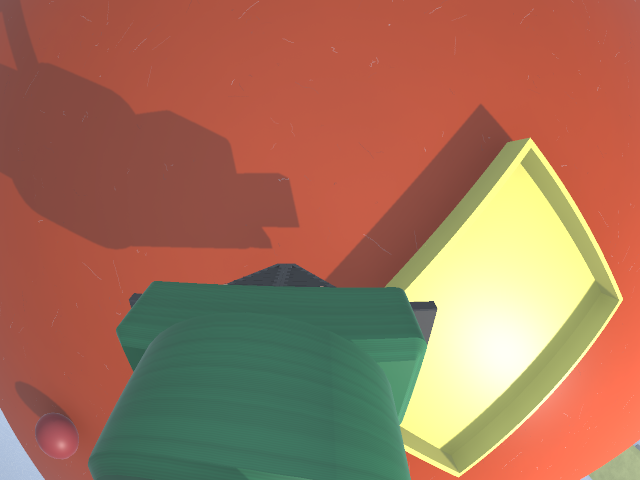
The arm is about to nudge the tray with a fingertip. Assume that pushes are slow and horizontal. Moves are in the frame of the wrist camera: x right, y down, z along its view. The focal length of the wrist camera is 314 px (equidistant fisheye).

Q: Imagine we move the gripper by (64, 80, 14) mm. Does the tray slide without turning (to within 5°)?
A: No

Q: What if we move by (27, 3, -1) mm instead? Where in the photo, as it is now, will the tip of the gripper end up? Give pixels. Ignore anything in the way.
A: (338, 272)

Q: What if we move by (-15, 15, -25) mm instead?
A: (248, 305)

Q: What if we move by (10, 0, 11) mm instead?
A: (306, 265)
